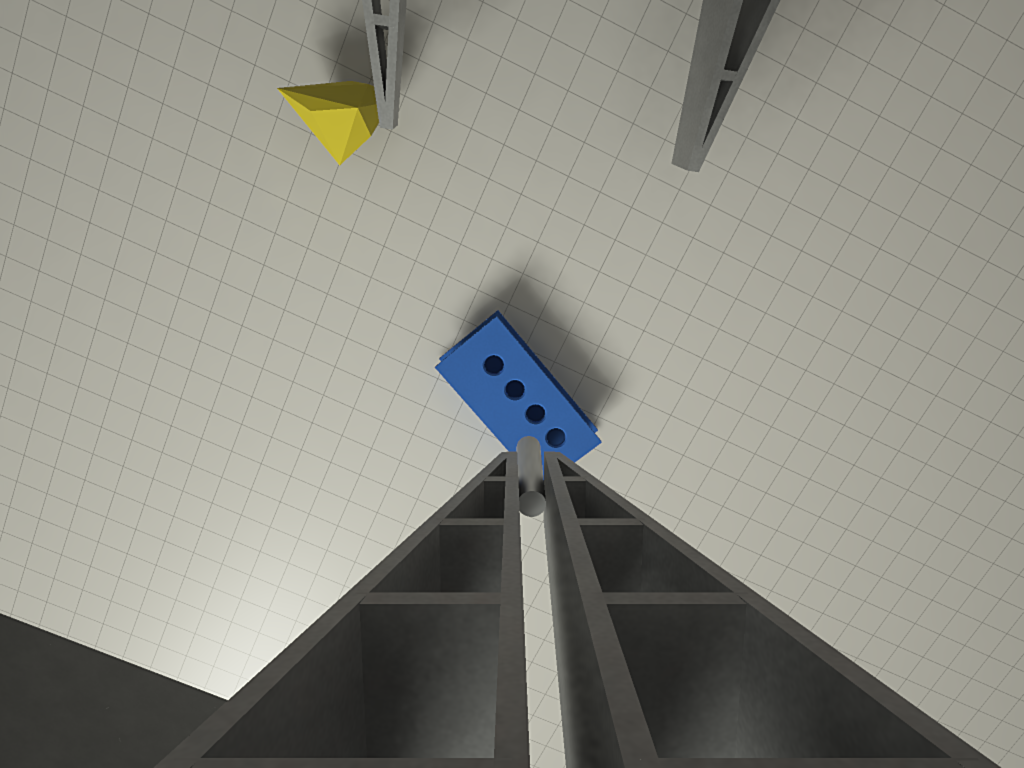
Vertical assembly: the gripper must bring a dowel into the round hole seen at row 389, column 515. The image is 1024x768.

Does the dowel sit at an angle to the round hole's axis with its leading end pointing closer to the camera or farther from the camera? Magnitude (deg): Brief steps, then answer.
Leading end at (528, 447)
30 mm back along its center line: (531, 498)
If it were straight, that would be at (529, 495)
The difference has a component of 2.7 px farther from the camera
At about 4.05 px/mm, that's 2.7 / 4.05 = 0.7 mm
Its back end leans asin(0.7 / 30) = 1° that way, so its leading end points closer to the camera
=> Closer, 1 deg
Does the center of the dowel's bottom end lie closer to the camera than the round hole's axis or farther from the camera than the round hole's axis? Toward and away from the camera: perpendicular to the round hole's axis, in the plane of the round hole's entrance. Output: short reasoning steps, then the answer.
Leading end at (528, 447), round hole at (515, 389)
Gap along the axis ≈ 70.5 mm
Pushed straight in, it lands at (526, 378)
Its miss has a component of 11.7 px closer to the camera
Scale that way ≈ 2.59 px/mm
Offset = 11.7 / 2.59 = 4.5 mm
=> Closer
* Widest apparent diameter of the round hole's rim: 19 px
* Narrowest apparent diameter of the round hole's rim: 19 px
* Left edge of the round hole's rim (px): (505, 389)
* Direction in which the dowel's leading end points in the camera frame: [0.00, -0.29, 0.96]
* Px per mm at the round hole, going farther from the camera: 2.6
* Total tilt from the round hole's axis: 2 deg
